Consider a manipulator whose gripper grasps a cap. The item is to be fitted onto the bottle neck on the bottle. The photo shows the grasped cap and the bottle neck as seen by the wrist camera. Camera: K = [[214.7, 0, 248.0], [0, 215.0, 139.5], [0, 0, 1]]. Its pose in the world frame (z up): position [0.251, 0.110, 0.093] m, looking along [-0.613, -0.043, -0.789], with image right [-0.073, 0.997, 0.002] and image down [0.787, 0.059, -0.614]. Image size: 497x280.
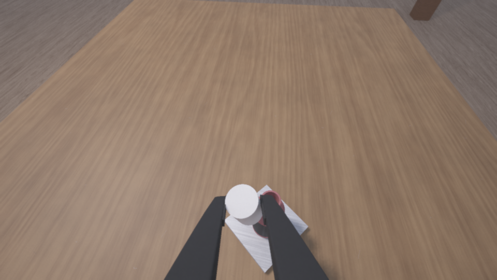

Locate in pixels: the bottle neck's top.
[270, 199]
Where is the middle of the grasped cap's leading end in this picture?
[248, 210]
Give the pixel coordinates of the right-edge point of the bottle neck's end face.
[281, 201]
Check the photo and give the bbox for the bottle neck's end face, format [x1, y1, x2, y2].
[260, 190, 281, 210]
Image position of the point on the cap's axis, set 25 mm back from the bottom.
[241, 200]
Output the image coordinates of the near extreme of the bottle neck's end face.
[269, 210]
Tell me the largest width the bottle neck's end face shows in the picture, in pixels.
21 px
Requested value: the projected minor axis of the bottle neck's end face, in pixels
20 px
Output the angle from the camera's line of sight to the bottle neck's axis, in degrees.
23°
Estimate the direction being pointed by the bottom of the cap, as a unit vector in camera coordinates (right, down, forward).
[0.17, 0.50, 0.85]
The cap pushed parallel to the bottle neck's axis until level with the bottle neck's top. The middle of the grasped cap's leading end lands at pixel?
[248, 212]
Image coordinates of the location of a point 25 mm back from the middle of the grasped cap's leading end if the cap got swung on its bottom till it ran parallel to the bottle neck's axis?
[249, 195]
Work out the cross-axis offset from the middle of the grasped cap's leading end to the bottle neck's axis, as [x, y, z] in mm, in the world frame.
[-10.3, 15.2, 0.0]
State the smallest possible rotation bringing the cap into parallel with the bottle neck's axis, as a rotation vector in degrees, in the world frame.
[-10, -8, 0]
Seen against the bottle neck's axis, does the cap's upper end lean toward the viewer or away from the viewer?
toward
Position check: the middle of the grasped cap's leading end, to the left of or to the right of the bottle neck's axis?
left
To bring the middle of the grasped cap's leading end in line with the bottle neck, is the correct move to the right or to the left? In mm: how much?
right, 14.4 mm
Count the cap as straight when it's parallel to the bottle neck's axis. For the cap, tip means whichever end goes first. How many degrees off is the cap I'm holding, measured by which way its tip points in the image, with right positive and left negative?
9°
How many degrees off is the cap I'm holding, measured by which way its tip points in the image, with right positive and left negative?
9°
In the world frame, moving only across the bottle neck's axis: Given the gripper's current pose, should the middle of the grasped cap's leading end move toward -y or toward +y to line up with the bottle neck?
+y
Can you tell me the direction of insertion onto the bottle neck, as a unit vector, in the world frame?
[0.00, 0.00, -1.00]
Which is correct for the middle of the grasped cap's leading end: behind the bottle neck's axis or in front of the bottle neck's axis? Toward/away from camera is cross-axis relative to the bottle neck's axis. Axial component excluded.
in front
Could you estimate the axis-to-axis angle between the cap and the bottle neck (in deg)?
13°
